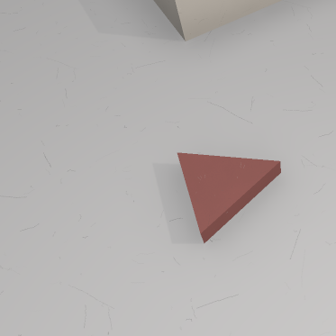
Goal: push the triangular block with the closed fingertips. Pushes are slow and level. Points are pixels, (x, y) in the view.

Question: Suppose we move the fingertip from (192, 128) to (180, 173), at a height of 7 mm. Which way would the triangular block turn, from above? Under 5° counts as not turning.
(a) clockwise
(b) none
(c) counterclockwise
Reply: c
